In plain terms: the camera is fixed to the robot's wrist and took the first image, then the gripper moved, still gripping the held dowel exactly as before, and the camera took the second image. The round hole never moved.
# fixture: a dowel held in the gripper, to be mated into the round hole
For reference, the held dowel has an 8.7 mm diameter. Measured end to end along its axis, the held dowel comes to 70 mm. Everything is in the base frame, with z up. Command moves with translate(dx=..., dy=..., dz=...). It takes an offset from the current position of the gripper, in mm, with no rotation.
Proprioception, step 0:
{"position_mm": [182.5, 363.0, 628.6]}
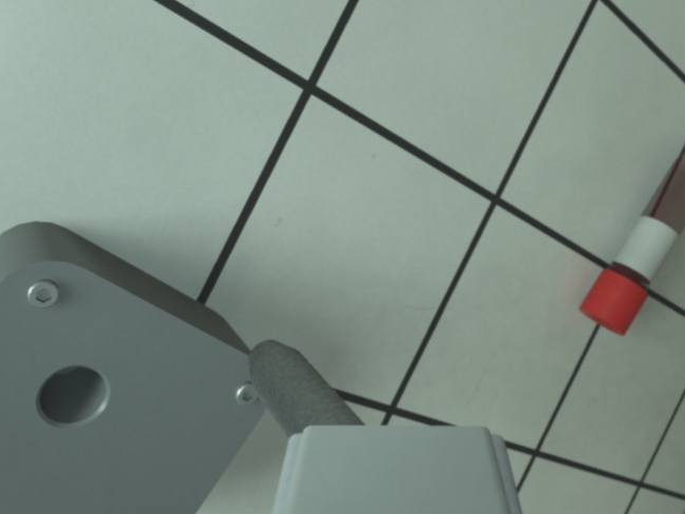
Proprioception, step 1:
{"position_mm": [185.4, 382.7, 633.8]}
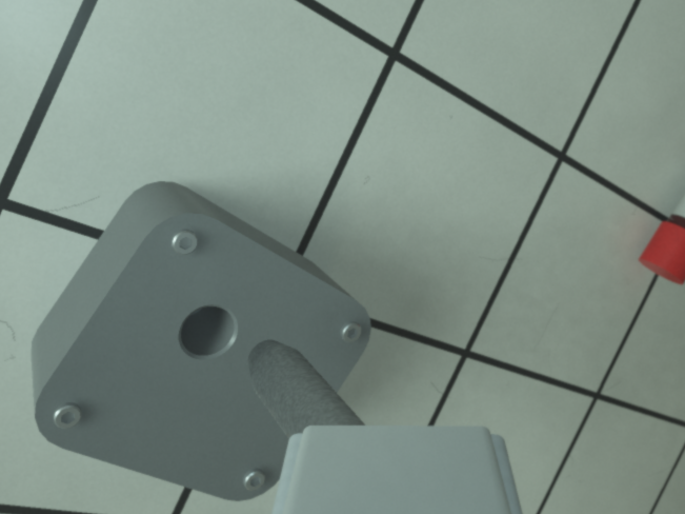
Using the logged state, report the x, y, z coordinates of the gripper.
[185.4, 382.7, 633.8]
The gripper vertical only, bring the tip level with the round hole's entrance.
translate(dx=0.0, dy=0.0, dz=-11.9)
